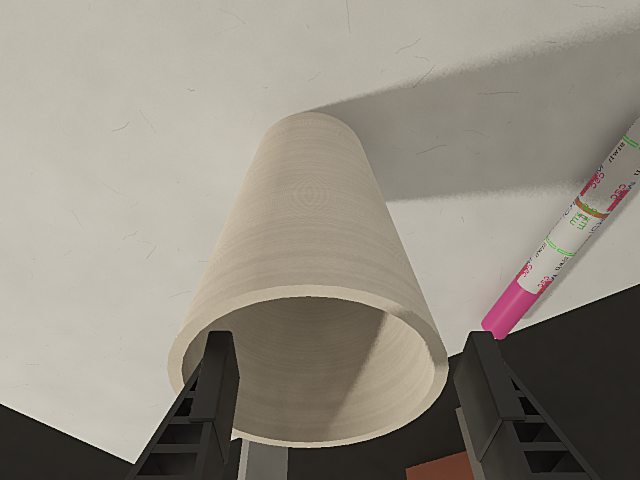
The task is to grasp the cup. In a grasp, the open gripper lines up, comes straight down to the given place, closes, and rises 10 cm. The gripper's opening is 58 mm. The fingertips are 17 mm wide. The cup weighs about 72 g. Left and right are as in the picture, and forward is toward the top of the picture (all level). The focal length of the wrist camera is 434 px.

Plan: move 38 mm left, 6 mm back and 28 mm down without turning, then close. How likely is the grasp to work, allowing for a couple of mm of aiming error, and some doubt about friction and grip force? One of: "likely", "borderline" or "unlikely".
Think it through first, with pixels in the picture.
Open fingertips: [129, 293] and [313, 293]
Their height above the table: 83 mm
Way in: clear.
The fingers overlap it by 32 mm from their tips.
Width at the pads: 6 mm
Once gripped, the pads press on it about 5° from head-on.
Weight: about 72 g
Center of mass: [309, 239], 32 mm horizontally from the middle of where it's gripped
The pads can hold that.
Answer: likely
